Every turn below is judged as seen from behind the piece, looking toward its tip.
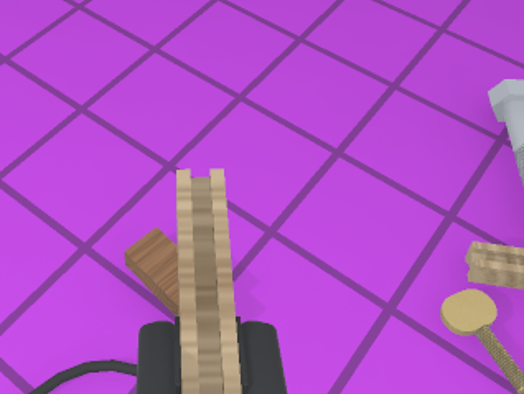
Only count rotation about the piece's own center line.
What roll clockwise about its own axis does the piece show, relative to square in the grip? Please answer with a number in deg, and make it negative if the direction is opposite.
0
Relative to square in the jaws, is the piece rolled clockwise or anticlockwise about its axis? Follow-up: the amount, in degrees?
0°
